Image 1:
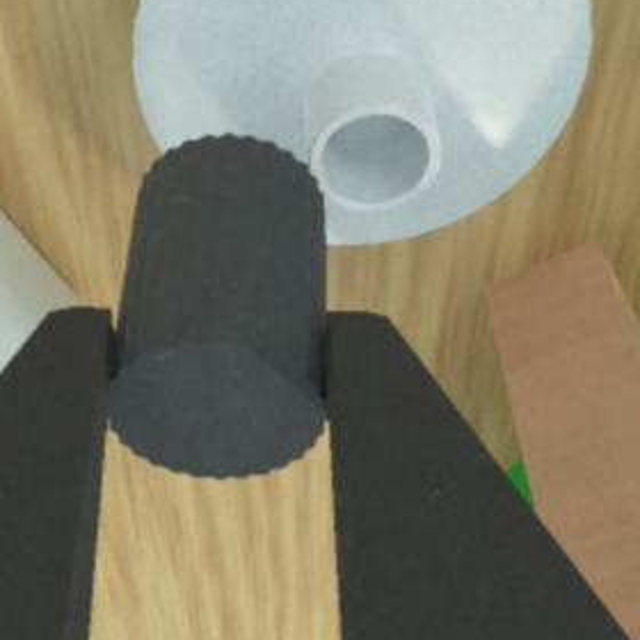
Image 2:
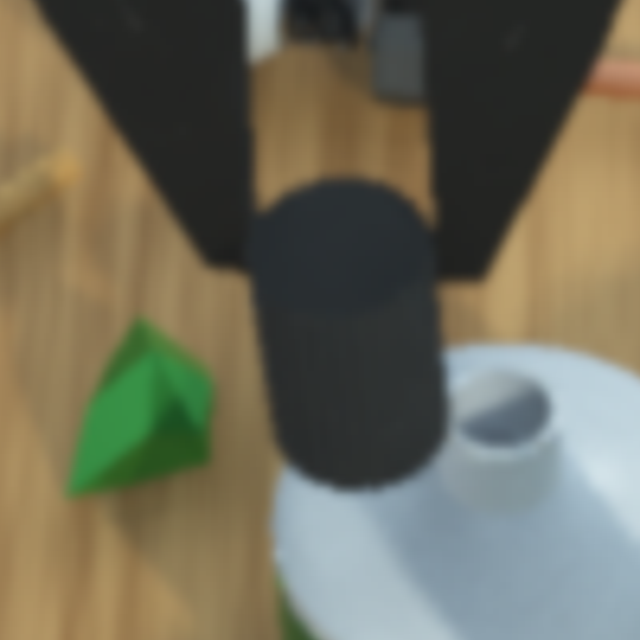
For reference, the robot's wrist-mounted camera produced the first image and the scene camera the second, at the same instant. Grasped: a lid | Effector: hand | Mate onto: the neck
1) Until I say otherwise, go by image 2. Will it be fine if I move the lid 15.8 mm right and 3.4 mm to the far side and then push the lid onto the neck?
No. Tilt the lid's rear end 3° right and 2° to the far side, pivoting on its leading end. Then make that move, and slide it straight on.
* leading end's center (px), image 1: (231, 209)
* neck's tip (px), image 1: (374, 160)
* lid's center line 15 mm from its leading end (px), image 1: (223, 309)
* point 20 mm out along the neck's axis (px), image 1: (393, 287)
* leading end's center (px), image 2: (362, 422)
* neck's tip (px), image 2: (501, 409)
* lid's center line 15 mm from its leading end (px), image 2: (349, 331)
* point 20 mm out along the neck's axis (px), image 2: (499, 281)
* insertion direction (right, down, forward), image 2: [0.01, 0.51, 0.86]
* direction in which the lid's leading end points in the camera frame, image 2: [0.06, 0.48, 0.88]
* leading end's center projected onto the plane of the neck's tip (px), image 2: (362, 436)
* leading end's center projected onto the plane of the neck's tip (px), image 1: (231, 196)
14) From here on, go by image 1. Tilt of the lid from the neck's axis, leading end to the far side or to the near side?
near side
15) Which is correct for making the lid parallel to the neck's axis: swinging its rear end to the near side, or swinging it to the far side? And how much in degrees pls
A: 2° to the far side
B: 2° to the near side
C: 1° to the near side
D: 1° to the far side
B
